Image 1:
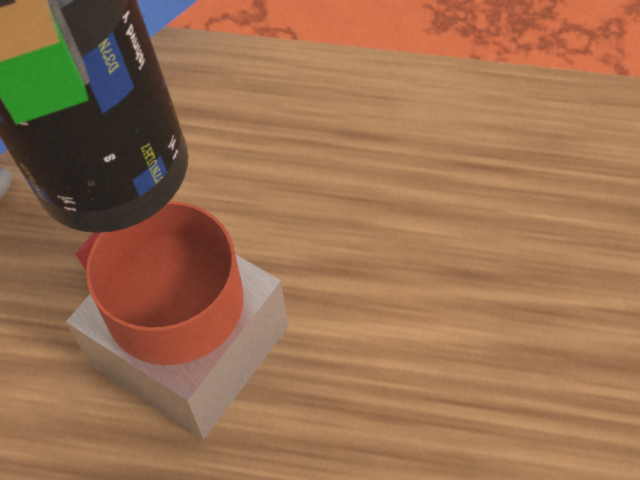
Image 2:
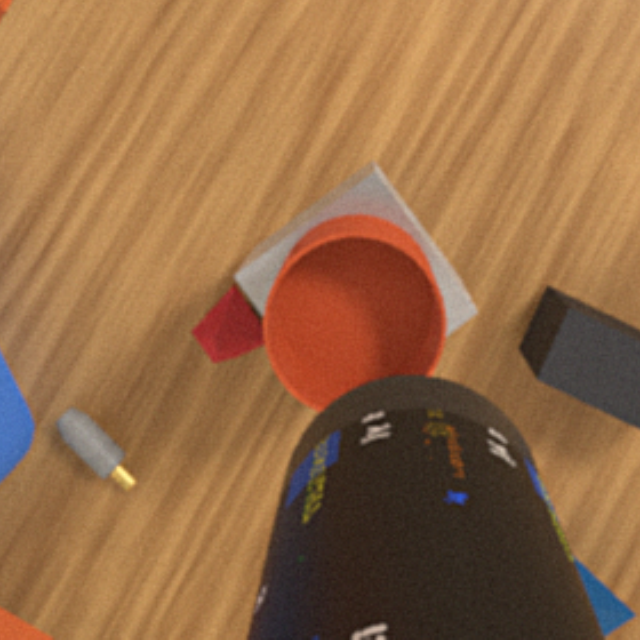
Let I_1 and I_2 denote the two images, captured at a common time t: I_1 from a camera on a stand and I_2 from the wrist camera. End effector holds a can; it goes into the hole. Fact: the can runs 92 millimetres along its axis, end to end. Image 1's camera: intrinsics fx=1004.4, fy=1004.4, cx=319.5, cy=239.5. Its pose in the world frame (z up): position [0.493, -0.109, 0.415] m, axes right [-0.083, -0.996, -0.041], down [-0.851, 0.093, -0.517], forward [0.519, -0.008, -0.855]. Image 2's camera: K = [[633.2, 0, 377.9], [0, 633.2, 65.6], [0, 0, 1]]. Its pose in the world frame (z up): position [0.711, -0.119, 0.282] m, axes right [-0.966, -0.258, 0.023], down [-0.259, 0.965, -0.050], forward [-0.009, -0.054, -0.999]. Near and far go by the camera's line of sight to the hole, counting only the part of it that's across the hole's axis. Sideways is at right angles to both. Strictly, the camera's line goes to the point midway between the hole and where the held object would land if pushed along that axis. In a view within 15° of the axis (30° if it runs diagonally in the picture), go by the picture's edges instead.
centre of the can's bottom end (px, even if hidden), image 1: (112, 169)
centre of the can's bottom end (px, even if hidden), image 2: (411, 497)
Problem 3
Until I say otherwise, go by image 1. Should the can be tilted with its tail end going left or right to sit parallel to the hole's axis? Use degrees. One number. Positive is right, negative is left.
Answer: 3
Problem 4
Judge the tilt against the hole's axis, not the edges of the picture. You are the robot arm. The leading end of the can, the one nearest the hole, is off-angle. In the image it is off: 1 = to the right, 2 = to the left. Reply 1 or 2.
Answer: 1
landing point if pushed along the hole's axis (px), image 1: (158, 291)
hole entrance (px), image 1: (160, 263)
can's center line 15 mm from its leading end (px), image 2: (415, 559)
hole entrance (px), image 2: (355, 325)
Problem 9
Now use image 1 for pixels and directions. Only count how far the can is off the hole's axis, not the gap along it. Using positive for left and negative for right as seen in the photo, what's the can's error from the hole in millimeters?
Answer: +4.4 mm
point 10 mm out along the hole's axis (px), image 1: (156, 250)
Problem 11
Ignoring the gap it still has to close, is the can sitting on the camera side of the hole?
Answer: Yes
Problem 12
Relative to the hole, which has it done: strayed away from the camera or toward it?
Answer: toward
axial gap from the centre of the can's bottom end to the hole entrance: 81.2 mm
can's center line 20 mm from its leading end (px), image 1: (94, 131)
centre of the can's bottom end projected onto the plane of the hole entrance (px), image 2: (392, 337)
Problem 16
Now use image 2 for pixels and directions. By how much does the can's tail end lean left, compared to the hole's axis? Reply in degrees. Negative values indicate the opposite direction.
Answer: 1
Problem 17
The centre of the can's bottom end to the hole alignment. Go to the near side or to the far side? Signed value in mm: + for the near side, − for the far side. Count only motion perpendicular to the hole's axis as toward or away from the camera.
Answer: 4.5
